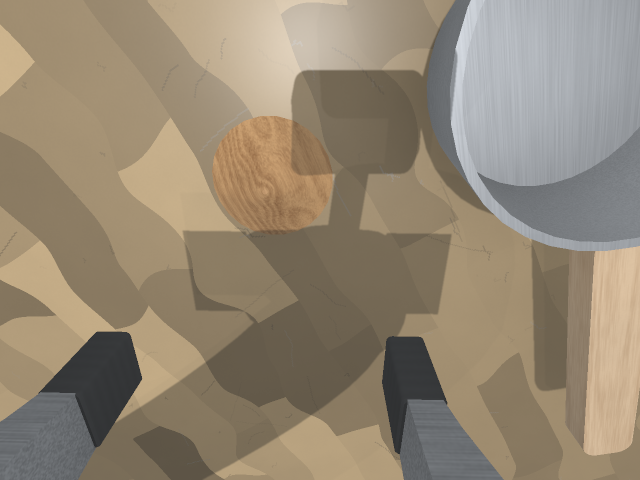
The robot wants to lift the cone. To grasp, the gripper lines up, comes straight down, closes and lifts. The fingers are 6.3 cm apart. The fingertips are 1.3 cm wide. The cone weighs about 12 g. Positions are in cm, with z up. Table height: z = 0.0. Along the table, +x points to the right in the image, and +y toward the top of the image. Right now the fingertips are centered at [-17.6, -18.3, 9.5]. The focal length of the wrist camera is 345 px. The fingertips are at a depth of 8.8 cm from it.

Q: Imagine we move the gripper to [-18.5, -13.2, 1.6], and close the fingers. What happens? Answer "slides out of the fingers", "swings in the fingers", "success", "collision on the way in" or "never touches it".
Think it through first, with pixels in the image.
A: Open fingertips: [187, 120] and [342, 121]
Their height above the table: 1.6 cm
Way in: clear.
Between the pads: nothing. They close 1.0 cm short of it.
Answer: never touches it

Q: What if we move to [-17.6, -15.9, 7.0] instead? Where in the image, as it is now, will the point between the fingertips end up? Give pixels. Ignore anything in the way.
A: [269, 235]

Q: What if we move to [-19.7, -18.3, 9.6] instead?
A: [178, 362]

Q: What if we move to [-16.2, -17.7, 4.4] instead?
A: [318, 253]

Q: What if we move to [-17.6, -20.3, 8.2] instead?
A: [271, 379]

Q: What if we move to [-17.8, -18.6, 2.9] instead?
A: [283, 254]

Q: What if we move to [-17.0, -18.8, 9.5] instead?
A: [285, 374]
